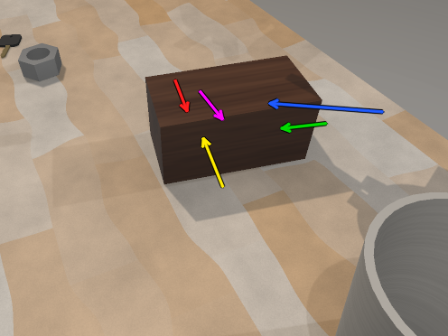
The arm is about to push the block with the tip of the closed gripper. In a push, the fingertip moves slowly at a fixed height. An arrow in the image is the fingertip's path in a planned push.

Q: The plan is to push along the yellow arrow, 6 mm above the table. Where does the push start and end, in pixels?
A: From [222, 186] to [203, 138]

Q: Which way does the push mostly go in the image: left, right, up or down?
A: up

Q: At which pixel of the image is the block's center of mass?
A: [226, 118]

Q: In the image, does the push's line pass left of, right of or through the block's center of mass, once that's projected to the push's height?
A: Left of it

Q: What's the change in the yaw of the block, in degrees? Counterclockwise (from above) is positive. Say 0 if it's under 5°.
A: -29
